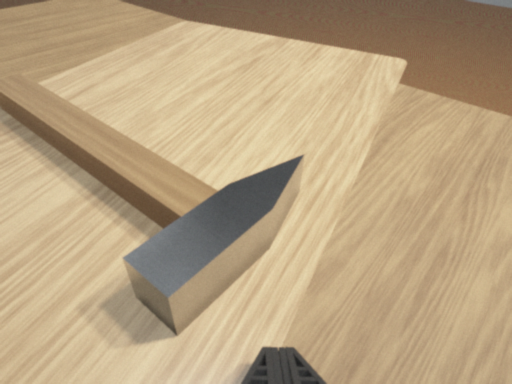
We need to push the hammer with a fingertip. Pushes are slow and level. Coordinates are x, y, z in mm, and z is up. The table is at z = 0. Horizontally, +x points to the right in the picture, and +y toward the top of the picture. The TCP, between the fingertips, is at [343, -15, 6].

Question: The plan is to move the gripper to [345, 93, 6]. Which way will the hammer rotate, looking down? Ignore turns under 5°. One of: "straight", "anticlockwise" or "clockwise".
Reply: anticlockwise
